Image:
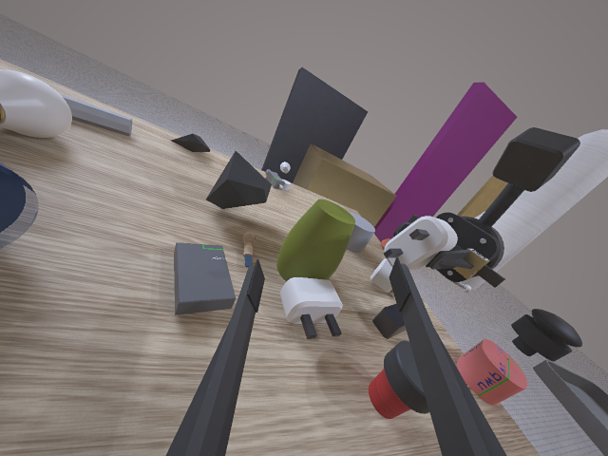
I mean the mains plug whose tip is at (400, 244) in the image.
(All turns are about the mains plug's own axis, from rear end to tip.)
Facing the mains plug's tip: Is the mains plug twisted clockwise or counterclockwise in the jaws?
Clockwise
